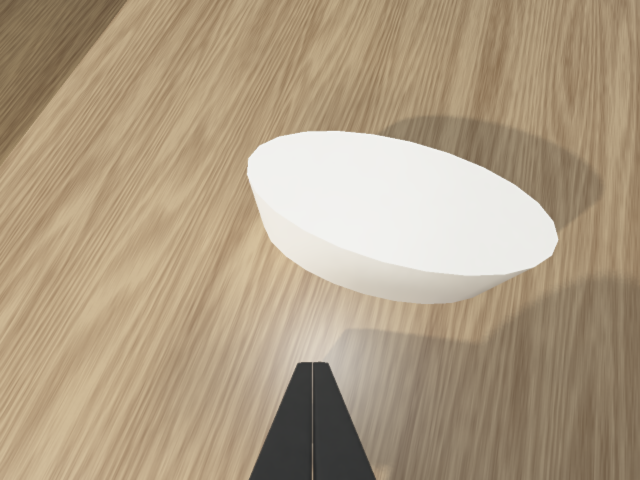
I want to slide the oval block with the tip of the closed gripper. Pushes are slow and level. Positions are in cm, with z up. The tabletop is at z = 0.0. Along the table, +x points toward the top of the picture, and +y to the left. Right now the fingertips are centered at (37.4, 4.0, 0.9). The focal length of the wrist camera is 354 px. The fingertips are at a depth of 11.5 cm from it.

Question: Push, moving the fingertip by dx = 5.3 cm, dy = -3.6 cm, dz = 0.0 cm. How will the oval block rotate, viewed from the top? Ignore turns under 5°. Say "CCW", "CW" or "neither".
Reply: CCW
